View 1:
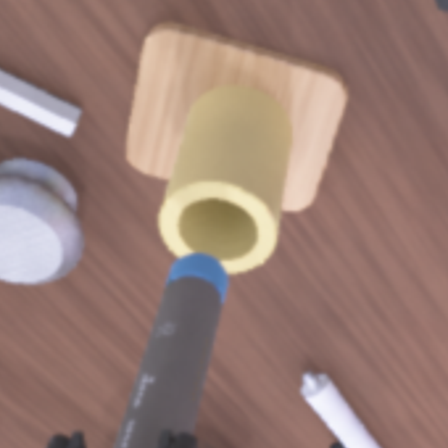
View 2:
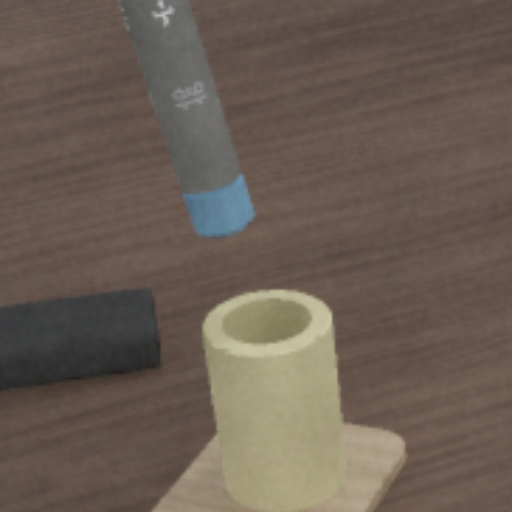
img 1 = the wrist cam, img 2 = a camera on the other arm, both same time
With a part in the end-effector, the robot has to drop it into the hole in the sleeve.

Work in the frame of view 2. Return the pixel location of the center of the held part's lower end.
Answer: (226,226)
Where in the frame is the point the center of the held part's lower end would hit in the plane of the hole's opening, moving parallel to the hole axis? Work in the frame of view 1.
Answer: (214,210)
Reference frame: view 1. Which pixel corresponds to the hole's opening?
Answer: (218,230)
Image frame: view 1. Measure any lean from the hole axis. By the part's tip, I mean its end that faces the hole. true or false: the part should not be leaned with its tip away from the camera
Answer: true
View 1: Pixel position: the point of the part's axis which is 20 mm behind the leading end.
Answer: (182,337)
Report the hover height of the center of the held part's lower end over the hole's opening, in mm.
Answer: 18.7
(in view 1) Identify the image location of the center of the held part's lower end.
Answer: (200,274)
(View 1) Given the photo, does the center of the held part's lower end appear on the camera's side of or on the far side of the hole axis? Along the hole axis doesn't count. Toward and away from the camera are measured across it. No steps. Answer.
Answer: Camera's side
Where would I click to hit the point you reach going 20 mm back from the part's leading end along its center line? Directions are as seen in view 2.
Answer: (190,116)
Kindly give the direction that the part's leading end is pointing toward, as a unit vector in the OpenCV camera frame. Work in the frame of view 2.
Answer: [0.21, 0.82, 0.53]
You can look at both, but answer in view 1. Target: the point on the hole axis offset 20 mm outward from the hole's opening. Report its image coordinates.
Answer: (202,299)
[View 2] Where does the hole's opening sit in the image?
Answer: (266,320)
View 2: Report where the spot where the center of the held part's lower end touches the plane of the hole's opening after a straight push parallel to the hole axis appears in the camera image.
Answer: (239,321)
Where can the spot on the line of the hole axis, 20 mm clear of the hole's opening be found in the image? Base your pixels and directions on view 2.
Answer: (254,219)
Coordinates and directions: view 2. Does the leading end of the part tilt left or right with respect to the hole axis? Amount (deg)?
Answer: 10 deg right
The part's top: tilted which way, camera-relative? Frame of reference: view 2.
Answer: Away from the camera.
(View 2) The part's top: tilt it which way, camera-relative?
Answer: Toward the camera.
